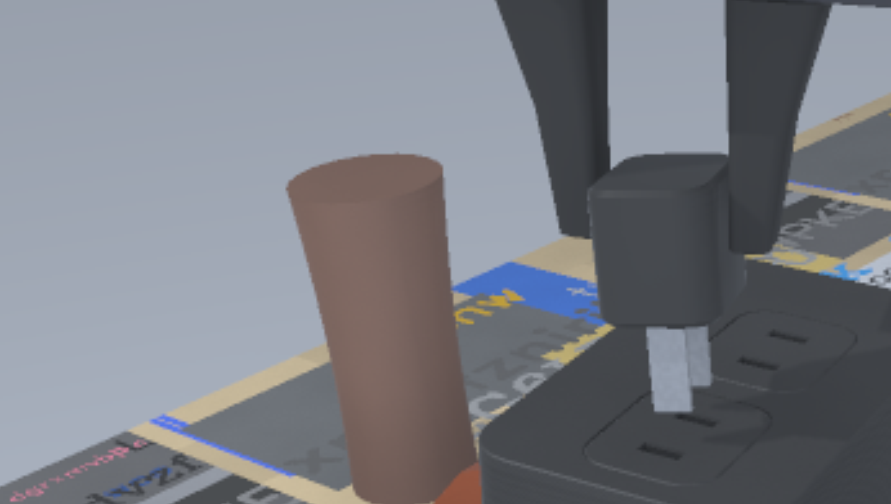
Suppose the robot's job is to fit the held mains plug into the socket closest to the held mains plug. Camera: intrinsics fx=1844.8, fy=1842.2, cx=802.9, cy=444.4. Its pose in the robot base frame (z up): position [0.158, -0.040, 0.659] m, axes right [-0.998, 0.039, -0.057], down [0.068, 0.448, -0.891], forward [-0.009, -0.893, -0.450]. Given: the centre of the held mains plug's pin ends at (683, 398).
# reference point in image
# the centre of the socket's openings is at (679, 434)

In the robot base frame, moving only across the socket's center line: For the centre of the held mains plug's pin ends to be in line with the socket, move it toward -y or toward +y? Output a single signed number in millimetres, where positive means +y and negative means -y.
1.4

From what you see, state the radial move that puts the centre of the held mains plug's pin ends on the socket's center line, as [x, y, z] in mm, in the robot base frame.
[0.7, 1.4, 0.0]

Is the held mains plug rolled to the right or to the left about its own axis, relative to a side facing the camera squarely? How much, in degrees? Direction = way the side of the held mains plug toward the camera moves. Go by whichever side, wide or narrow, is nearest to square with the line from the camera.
17° left

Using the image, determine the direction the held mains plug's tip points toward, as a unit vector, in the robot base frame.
[0.00, 0.09, -1.00]

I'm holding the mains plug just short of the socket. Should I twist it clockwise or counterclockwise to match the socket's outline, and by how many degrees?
Clockwise, 13 degrees.

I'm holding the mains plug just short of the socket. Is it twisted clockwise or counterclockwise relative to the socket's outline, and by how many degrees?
Counterclockwise, 13 degrees.

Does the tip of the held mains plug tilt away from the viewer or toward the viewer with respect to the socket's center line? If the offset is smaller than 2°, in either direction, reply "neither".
toward

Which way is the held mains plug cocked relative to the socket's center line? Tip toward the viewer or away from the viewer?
toward

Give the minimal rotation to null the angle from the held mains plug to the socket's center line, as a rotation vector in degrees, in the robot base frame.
[-8, -5, 0]
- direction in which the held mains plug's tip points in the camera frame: [0.06, 0.93, 0.37]
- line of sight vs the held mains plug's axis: 70°
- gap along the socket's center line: 6.2 mm
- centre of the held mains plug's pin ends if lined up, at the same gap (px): (679, 402)
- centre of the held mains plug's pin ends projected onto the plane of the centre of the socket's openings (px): (683, 430)
